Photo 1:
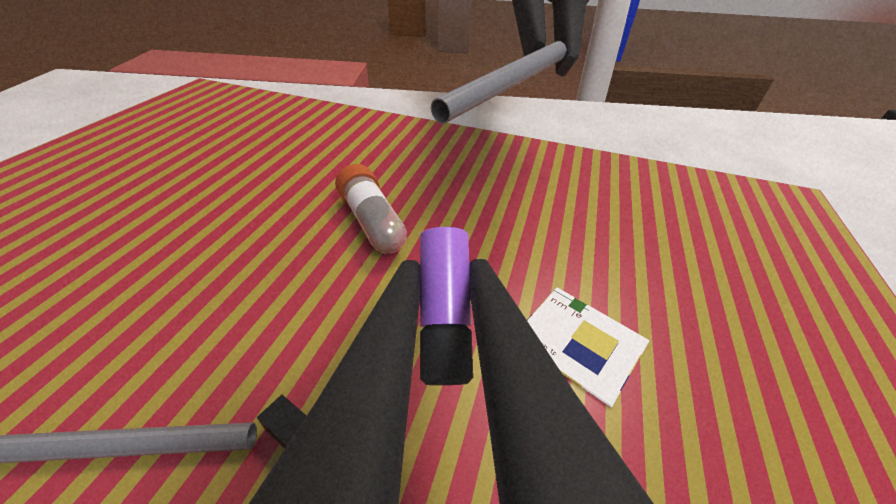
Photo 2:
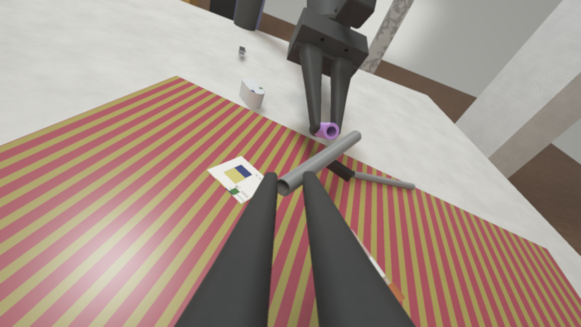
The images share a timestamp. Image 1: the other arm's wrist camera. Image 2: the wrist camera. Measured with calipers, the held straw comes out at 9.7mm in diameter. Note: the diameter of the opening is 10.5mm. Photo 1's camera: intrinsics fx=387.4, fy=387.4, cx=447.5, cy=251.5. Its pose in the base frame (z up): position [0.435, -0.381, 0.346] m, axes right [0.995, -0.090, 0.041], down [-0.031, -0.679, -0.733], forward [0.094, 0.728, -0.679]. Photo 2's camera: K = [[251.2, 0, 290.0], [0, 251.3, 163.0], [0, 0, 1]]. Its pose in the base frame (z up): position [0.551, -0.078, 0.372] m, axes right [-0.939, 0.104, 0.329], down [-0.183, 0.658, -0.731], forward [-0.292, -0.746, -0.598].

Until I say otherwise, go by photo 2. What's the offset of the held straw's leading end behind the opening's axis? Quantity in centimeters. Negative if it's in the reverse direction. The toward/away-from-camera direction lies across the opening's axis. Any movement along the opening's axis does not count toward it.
0.0
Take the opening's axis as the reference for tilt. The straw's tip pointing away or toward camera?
away
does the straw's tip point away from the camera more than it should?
yes
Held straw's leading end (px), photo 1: (440,111)
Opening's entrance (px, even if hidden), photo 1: (444,234)
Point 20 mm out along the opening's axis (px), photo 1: (443,181)
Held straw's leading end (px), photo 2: (355,136)
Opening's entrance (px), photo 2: (331,131)
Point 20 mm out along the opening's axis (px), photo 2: (339,132)
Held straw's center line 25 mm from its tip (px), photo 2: (343,145)
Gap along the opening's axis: 5.0 cm
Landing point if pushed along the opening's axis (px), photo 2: (331,132)
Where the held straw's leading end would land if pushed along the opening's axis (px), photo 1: (442,235)
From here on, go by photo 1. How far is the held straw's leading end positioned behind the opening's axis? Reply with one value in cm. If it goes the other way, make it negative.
0.1
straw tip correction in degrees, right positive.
39
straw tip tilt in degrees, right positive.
-39
